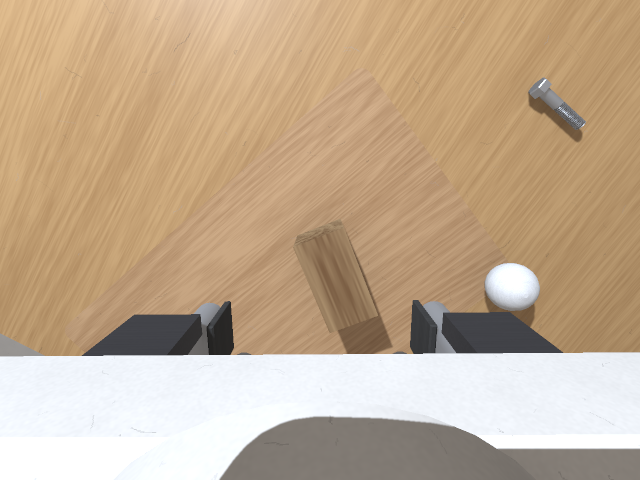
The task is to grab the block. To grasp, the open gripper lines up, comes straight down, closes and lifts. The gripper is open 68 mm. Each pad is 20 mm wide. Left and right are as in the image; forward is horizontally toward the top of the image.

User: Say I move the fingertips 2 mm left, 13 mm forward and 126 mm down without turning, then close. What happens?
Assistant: It's held firmly, and lifts cleanly.

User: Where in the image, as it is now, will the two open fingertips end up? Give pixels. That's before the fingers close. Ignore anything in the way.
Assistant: [272, 230] and [363, 230]
